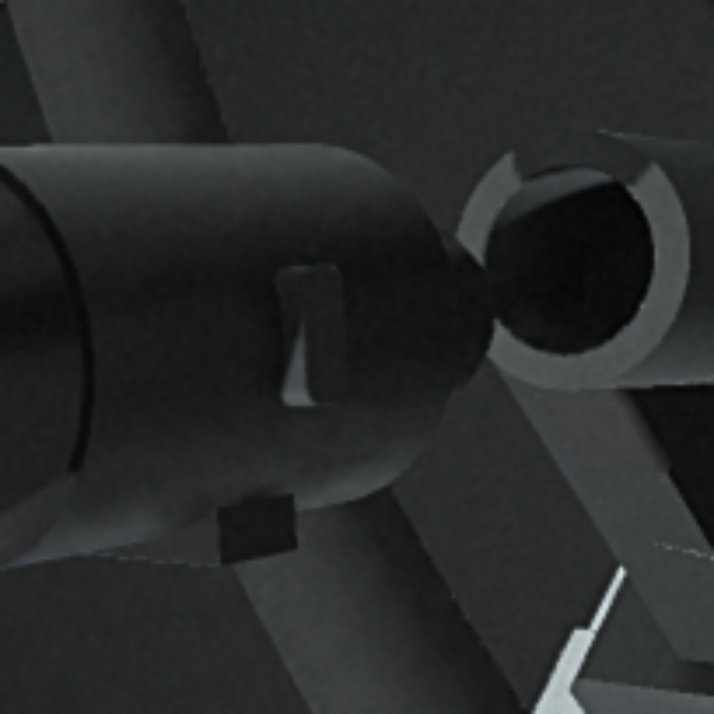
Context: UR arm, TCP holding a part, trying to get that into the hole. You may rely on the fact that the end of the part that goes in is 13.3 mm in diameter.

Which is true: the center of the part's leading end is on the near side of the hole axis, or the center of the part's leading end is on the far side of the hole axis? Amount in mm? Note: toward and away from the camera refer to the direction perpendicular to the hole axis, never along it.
3.2 mm to the far side

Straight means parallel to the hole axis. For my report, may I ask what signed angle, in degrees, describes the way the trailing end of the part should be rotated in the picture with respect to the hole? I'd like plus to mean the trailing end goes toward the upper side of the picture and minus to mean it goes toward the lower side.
+3°

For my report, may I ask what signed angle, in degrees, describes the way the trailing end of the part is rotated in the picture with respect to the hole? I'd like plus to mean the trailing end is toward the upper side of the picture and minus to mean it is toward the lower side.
-3°
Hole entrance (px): [564, 260]
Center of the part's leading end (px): [427, 313]
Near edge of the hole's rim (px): [652, 260]
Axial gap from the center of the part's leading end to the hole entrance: 12.0 mm
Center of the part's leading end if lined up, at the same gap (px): [468, 257]
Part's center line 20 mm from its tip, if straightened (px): [241, 314]
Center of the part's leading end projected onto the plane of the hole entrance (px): [523, 313]
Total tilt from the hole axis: 3°
